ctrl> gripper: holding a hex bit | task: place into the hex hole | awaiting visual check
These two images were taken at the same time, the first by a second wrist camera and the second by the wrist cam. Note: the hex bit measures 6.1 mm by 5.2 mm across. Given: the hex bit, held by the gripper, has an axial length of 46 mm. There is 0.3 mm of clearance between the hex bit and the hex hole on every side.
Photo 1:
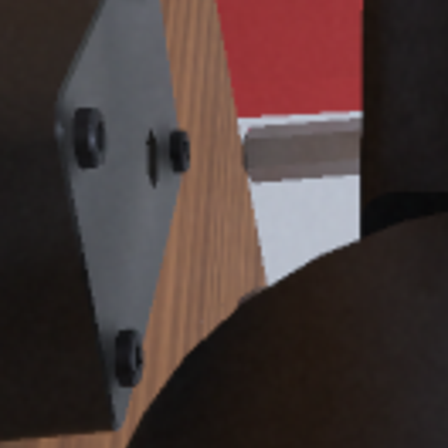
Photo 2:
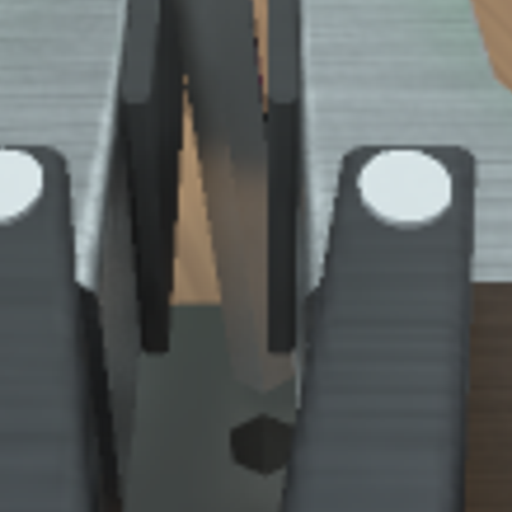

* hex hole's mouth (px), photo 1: (152, 159)
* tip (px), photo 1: (248, 155)
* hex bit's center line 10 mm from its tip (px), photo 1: (342, 147)
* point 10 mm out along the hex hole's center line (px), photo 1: (250, 153)
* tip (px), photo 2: (264, 364)
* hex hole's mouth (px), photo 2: (264, 444)
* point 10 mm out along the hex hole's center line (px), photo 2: (263, 360)
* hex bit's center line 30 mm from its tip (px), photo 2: (228, 104)
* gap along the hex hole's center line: 9.8 mm
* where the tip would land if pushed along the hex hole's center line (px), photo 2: (265, 446)
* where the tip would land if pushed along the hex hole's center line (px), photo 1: (152, 161)

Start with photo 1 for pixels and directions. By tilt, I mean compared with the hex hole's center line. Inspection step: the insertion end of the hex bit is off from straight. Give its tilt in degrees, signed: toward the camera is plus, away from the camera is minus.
-8°

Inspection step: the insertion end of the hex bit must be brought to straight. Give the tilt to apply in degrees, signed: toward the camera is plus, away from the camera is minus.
8°

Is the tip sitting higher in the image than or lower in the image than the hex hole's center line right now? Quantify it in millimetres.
lower, 0.2 mm

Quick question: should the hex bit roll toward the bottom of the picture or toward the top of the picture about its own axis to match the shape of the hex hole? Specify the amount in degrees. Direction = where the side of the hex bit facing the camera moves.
down, 2 degrees

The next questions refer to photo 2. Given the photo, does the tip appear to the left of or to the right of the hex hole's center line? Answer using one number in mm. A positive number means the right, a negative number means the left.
0.1
